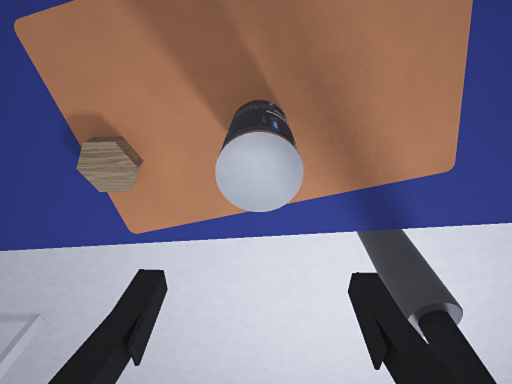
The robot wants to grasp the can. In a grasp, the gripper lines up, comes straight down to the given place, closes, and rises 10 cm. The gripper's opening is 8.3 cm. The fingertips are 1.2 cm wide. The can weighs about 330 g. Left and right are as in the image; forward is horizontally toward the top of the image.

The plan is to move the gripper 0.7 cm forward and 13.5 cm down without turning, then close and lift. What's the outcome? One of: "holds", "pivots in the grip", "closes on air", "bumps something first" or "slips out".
holds

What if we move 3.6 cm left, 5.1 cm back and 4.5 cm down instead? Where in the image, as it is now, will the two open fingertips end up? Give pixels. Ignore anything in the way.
(145, 283) and (265, 284)

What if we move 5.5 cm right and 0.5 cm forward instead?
(289, 272) and (477, 275)

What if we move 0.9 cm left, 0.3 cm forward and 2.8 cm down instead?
(164, 234) and (318, 236)

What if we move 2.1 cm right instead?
(213, 279) and (397, 282)

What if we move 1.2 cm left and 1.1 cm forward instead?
(134, 261) and (325, 264)

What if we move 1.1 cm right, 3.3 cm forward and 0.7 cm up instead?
(176, 229) and (400, 232)

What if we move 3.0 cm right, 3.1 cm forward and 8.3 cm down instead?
(241, 151) and (367, 152)

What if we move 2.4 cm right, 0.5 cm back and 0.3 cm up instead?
(218, 292) and (401, 294)
